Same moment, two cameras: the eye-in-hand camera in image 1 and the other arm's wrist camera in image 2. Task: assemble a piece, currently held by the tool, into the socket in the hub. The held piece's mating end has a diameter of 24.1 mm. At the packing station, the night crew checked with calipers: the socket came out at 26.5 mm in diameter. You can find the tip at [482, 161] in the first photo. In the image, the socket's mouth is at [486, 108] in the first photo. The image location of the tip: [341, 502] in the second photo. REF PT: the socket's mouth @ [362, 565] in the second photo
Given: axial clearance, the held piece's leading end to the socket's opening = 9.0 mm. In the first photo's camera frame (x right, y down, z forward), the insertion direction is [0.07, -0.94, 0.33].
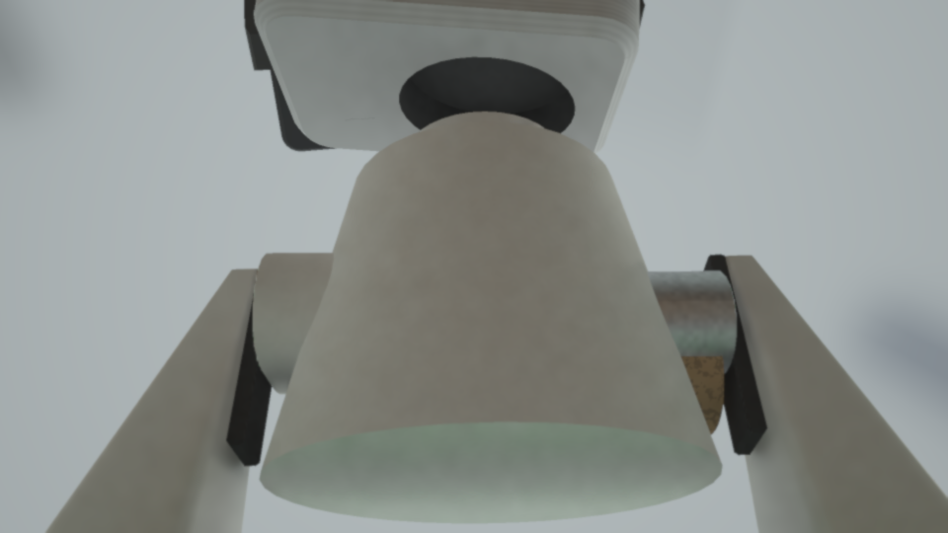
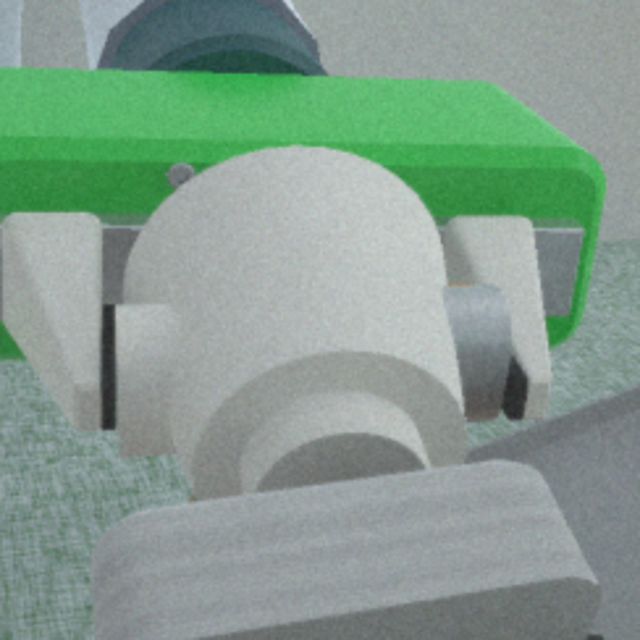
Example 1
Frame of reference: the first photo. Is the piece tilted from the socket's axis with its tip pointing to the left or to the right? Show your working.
Tip at [482, 161]
30 mm back along its center line: [487, 354]
If it were straight, that would be at [466, 362]
The difference has a component of 19.4 px to the right
At about 7.64 px/mm, that's 19.4 / 7.64 = 2.5 mm
Its rear end leans asin(2.5 / 30) = 5° that way, so its tip points to the left
=> left
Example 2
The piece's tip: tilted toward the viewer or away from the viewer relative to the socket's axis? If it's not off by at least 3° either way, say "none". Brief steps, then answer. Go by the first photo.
If it were straight, the piece would be seen about 63° from end-on
It's seen about 55° from end-on
Its rear end leans 63 - 55 = 8° toward the viewer, so its tip points away from the viewer
=> away
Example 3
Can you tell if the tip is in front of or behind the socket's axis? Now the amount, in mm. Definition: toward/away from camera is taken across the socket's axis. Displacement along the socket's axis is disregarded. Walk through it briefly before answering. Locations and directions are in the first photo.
Tip at [482, 161], socket at [486, 108]
Gap along the axis ≈ 9.0 mm
Pushed straight in, it lands at [486, 108]
Its miss has a component of 0.7 px toward the viewer
Scale that way ≈ 3.49 px/mm
Offset = 0.7 / 3.49 = 0.2 mm
=> in front, 0.2 mm
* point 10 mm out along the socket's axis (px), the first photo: [481, 168]
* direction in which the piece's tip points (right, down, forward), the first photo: [-0.01, -0.89, 0.46]
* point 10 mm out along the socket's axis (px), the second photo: [339, 495]
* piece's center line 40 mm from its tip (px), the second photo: [292, 314]
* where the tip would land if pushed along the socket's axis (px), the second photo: [362, 566]
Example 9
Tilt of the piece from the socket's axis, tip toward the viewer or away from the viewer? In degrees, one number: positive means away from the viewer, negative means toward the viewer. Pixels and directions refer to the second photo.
-9
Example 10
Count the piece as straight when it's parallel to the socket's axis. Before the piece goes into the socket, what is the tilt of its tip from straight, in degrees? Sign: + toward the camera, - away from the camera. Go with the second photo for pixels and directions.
+9°
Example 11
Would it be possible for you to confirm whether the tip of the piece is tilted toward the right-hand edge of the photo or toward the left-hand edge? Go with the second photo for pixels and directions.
It is tilted toward the left-hand edge.
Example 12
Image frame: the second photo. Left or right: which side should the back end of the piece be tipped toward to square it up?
Left
